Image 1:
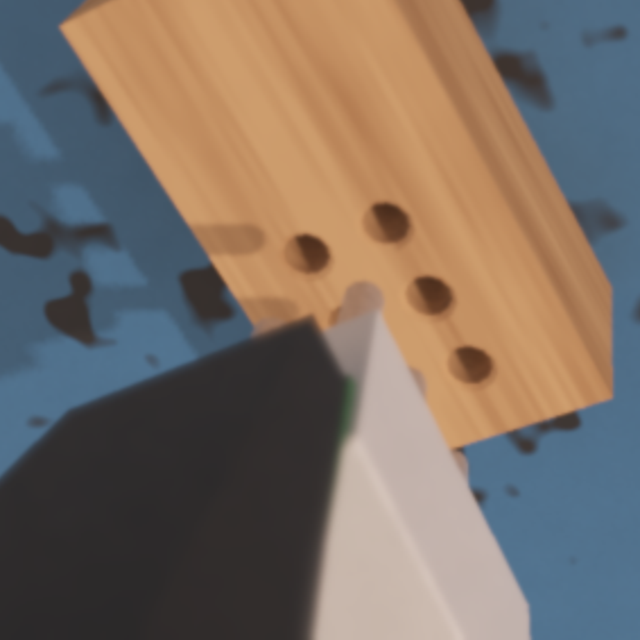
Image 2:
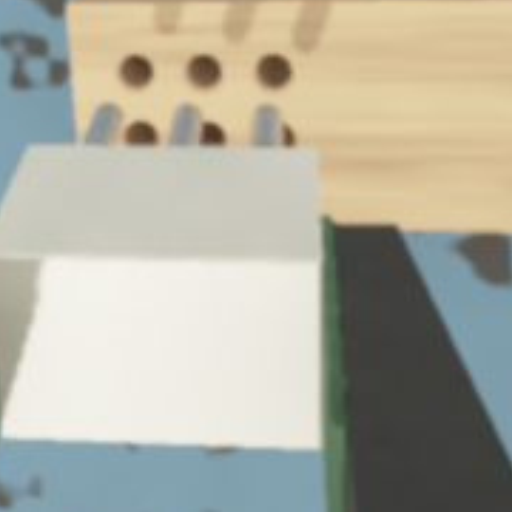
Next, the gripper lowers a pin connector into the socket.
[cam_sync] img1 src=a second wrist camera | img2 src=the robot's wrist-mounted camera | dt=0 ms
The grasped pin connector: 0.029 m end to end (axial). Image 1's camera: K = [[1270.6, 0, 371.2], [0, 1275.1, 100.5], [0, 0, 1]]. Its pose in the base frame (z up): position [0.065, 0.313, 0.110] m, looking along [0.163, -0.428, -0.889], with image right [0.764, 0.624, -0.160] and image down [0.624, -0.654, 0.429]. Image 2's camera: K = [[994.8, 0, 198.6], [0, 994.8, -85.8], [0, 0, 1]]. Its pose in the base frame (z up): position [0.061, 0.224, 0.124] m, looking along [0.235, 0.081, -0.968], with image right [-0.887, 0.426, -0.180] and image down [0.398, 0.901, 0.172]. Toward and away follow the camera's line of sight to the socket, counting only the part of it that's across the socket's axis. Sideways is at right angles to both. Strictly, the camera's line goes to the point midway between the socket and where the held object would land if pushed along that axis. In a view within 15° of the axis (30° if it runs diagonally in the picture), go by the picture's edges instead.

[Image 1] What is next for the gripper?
Swing the pin connector's rear end 3 degrees left and 9 degrees away from the camera, pivoting on its leading end. Turn it 2 degrees counterclockwise, as seen from its rear end. Then guide it straight in.

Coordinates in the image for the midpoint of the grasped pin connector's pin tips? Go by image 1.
(361, 401)

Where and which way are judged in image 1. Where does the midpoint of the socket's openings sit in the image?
(388, 313)

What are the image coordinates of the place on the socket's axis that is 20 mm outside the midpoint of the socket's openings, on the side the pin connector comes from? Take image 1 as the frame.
(348, 468)

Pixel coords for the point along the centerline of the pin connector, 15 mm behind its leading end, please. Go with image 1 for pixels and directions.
(341, 516)

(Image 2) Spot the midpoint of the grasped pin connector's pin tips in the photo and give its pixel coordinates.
(189, 151)

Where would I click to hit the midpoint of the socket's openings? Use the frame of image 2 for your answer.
(205, 105)

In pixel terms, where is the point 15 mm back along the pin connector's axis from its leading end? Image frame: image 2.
(173, 242)

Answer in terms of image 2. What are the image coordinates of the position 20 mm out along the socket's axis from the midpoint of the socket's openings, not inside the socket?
(169, 181)

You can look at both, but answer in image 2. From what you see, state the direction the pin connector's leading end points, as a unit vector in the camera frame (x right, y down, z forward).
[0.08, -0.30, 0.95]

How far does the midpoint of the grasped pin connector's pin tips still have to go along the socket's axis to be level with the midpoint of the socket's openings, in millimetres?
12.8 mm

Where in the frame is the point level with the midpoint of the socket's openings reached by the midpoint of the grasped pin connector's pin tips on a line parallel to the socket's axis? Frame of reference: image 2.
(210, 106)

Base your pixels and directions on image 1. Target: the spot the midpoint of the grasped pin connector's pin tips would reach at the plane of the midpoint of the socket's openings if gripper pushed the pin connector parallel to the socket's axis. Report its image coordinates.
(385, 308)

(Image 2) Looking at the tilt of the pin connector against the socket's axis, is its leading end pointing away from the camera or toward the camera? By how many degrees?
Toward, 5 degrees

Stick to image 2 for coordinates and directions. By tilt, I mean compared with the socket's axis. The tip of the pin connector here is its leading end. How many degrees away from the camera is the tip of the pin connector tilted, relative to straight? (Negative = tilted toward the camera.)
-5°

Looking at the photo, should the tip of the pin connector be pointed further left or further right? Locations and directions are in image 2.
It should be pointed further right.
